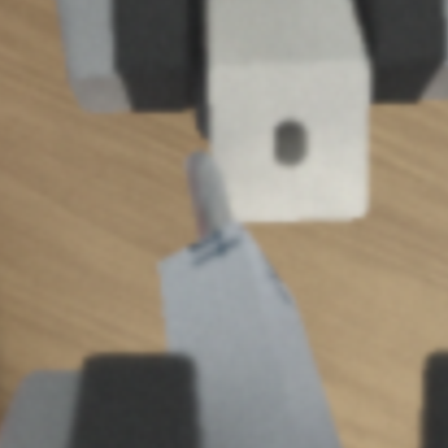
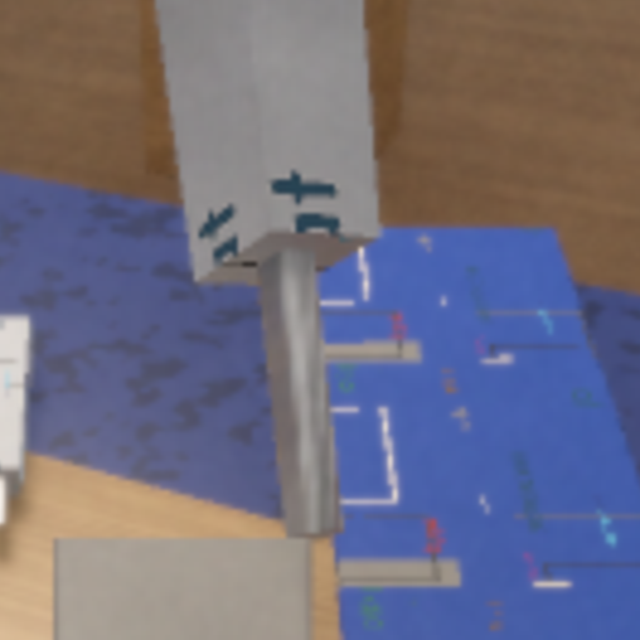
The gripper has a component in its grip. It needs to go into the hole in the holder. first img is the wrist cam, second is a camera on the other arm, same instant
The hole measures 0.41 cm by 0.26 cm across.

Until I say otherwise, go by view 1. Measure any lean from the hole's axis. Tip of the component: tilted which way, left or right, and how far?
6° to the left
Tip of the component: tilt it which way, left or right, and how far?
6° to the right
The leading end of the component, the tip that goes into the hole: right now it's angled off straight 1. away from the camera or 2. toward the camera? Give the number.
2
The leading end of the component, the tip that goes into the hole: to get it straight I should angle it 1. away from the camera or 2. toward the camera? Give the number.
1
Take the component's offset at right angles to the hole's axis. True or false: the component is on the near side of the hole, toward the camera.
False
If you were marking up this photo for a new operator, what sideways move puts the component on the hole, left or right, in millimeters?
Right, 6.9 mm
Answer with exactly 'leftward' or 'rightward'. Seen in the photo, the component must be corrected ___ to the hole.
rightward
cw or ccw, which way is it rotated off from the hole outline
ccw
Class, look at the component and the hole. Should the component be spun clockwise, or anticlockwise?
clockwise
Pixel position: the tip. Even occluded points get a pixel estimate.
(203, 168)
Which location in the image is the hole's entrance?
(290, 144)
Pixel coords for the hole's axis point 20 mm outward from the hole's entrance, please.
(308, 277)
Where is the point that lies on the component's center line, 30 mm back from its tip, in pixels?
(260, 429)
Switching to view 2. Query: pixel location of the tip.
(315, 536)
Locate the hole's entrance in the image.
(182, 543)
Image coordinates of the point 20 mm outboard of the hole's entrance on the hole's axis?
(182, 144)
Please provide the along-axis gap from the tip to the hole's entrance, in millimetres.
0.4 mm
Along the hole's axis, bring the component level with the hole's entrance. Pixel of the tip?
(315, 544)
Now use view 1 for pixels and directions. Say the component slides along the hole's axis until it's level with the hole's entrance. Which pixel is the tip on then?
(203, 166)
